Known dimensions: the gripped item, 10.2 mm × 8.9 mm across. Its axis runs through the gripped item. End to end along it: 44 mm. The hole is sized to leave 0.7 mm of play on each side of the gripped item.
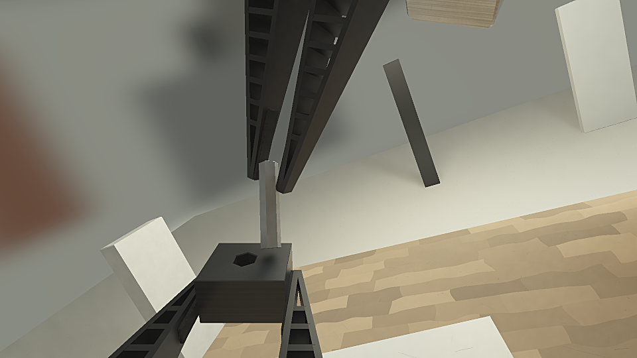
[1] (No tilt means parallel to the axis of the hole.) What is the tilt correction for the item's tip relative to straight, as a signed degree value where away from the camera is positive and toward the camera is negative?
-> +31°
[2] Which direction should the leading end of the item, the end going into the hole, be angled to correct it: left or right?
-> right
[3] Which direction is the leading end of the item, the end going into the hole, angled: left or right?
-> left
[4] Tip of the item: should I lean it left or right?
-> Right.
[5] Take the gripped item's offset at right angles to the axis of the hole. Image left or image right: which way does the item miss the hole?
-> Image right
